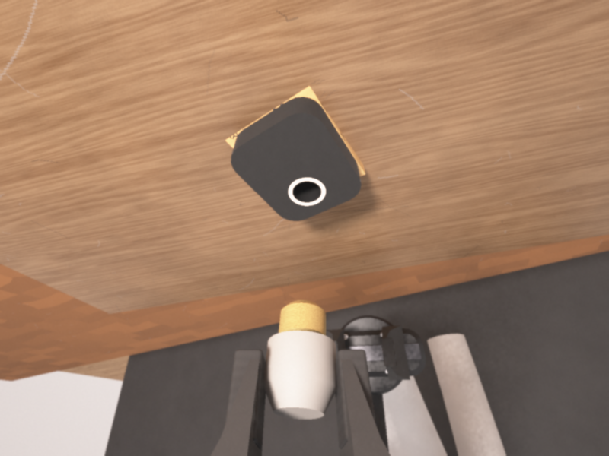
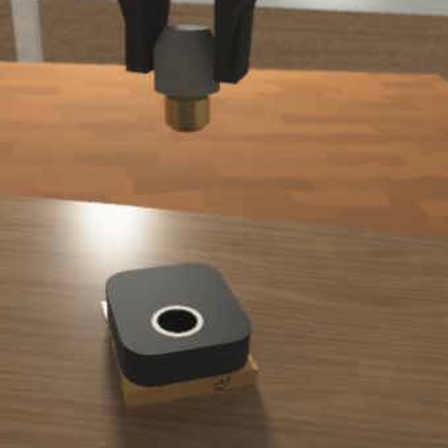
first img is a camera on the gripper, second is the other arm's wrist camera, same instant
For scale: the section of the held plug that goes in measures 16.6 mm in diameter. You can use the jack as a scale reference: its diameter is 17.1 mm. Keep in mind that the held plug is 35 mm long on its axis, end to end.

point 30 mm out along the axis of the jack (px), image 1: x=307, y=231
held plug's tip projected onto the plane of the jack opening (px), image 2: x=181, y=304
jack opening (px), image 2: x=177, y=320
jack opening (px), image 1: x=306, y=192
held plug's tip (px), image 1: x=303, y=307
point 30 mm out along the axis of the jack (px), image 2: x=179, y=258
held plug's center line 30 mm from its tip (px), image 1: x=299, y=396
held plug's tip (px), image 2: x=187, y=127
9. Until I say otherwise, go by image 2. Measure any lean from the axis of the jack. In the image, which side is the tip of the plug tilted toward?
Right
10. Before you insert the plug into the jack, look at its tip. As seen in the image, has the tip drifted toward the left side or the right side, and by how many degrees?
The right side, 2 degrees
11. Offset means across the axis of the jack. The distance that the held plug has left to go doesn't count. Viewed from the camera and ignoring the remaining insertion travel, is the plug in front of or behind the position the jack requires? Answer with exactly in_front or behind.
behind
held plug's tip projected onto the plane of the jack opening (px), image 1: x=303, y=175
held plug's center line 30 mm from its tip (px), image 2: x=186, y=41
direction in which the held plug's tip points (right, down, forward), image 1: [0.05, -0.73, 0.68]
